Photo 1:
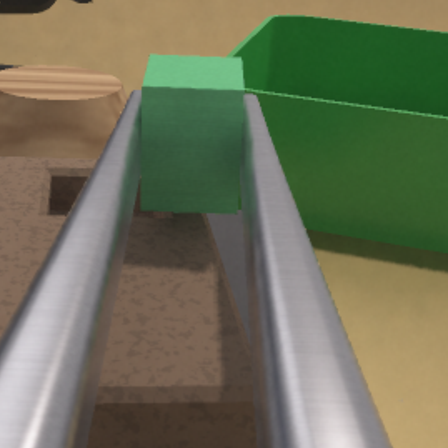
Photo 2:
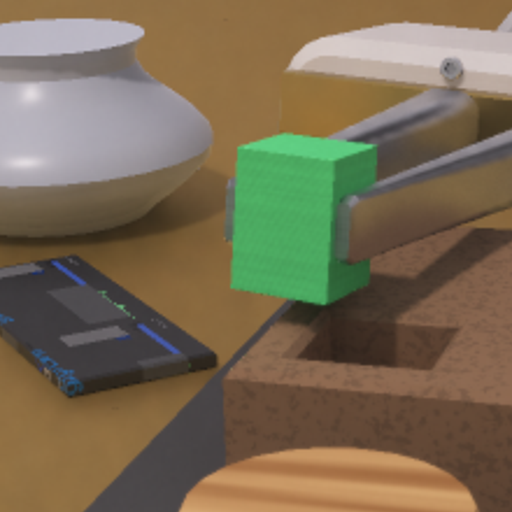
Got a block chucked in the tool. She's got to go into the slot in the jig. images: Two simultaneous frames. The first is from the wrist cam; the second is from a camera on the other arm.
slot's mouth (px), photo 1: (105, 191)
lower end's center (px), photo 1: (190, 190)
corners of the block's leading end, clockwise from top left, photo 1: (147, 168), (235, 171), (237, 214), (140, 210)
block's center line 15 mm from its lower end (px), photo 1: (193, 113)
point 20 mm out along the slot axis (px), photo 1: (110, 89)
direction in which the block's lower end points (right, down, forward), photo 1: [-0.03, 0.94, 0.35]
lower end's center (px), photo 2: (300, 286)
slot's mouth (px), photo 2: (376, 337)
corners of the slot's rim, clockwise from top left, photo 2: (330, 310), (459, 320), (427, 367), (291, 355)
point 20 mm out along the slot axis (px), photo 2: (374, 212)
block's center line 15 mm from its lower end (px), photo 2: (305, 194)
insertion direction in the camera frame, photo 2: [0.04, 0.97, 0.25]
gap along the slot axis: 4.3 mm
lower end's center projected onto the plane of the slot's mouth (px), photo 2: (301, 311)
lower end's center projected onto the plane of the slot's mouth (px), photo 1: (188, 212)
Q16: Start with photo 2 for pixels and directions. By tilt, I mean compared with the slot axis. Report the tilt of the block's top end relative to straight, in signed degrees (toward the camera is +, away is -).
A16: -4.0°
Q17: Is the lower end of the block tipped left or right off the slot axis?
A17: left
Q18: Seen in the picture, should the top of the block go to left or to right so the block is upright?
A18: left
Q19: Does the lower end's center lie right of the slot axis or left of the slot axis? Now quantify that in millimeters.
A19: 11.7 mm left
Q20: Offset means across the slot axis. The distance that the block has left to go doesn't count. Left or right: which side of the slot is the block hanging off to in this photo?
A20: left
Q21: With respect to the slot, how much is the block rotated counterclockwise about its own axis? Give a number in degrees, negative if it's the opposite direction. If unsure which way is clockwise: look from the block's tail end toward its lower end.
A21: -8.2
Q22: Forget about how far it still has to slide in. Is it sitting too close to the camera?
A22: No
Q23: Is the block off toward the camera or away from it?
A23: away
